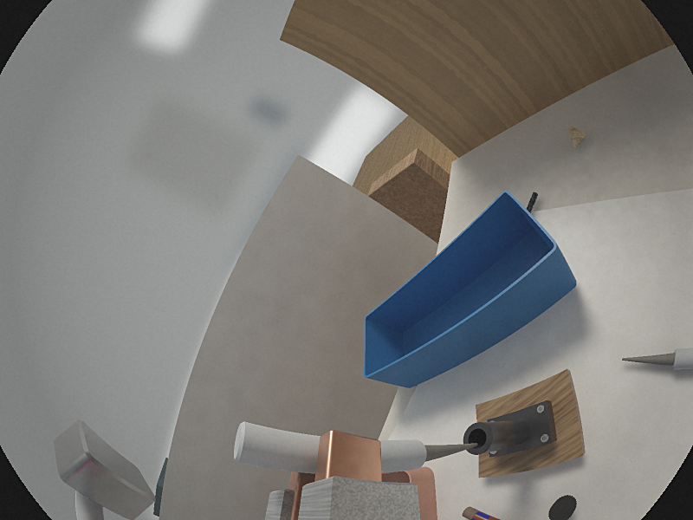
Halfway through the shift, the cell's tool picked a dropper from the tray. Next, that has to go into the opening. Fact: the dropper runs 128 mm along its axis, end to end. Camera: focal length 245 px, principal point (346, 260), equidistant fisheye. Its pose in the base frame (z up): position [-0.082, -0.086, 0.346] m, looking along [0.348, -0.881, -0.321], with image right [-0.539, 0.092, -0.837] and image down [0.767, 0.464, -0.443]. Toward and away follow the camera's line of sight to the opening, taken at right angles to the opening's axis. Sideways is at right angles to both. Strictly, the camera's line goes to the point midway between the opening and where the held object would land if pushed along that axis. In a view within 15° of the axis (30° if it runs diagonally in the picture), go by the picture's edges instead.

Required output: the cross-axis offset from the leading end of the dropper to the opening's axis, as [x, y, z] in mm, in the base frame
[-1.9, -3.3, 0.0]

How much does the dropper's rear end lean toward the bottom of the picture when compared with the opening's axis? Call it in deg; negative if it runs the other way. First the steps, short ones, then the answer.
Leading end at (476, 444)
50 mm back along its center line: (417, 454)
If it were straight, that would be at (421, 449)
The difference has a component of 5.0 px toward the bottom of the picture
At about 2.0 px/mm, that's 5.0 / 2.0 = 2.5 mm
Its rear end leans asin(2.5 / 50) = 3° that way, so its leading end points toward the top of the picture
Answer: 3

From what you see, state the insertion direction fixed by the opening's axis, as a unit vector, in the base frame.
[0.00, 0.00, -1.00]

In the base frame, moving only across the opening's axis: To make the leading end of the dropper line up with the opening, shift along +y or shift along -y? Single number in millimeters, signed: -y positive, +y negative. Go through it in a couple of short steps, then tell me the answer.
Move toward the bottom of the picture ≈ -3.8 mm, along [0.40, 0.92, 0.00]
Move to the far side ≈ -0.4 mm, along [0.92, -0.40, 0.00]
y: -3.8 × 0.92 + -0.4 × -0.4 = -3.3 mm
Answer: 3.3

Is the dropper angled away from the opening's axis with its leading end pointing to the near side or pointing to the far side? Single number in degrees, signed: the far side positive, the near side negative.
-3

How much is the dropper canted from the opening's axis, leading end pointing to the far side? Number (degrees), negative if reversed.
-3

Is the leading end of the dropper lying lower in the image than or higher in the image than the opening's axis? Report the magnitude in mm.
Lower, 3.8 mm
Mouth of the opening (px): (477, 438)
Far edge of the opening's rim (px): (468, 439)
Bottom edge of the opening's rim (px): (477, 448)
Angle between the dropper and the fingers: 81°
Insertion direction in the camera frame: [0.84, 0.44, 0.32]
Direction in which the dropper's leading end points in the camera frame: [0.87, 0.38, 0.32]
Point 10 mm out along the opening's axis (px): (468, 439)
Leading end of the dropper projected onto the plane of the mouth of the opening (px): (476, 444)
